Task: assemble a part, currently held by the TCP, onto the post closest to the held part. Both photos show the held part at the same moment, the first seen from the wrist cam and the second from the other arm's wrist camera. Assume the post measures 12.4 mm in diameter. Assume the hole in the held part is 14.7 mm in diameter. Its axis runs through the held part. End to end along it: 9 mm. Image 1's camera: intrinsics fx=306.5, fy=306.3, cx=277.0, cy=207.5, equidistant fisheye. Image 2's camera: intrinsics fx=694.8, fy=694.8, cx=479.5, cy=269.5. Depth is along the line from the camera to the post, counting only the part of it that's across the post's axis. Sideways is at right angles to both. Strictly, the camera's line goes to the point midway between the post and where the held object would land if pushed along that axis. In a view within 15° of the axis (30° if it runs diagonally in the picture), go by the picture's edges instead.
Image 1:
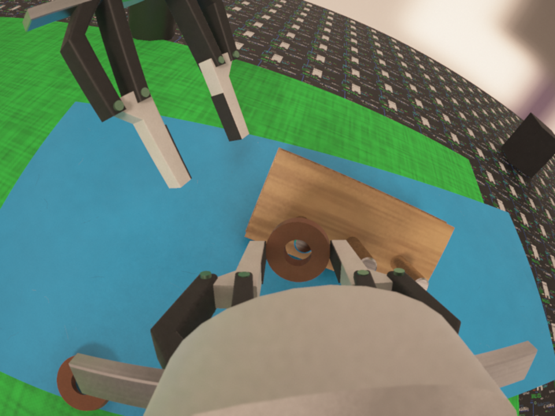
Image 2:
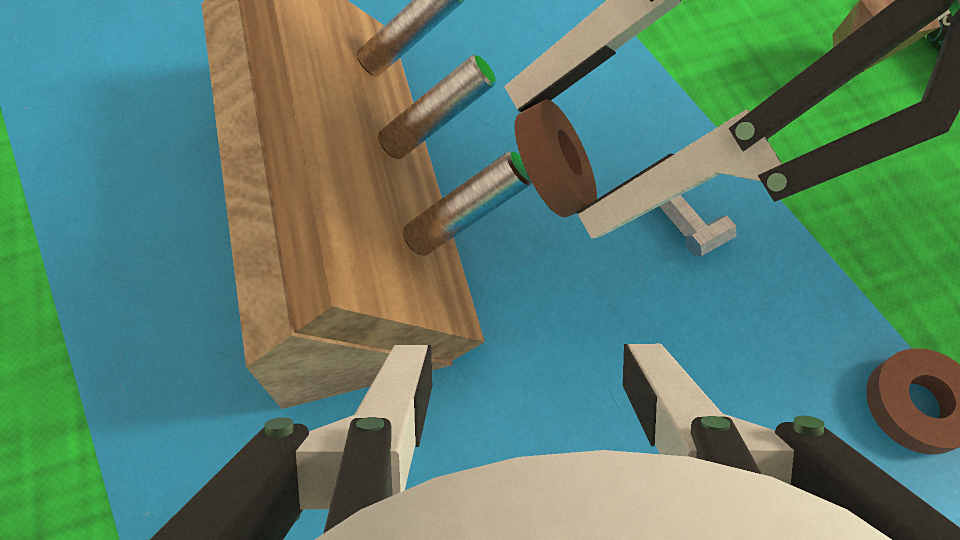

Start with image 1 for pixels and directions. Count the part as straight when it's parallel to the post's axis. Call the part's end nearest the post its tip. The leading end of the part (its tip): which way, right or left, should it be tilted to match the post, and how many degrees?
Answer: Left, 9°
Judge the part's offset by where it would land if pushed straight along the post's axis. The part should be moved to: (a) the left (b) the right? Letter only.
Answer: b
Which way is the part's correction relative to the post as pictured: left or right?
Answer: Right
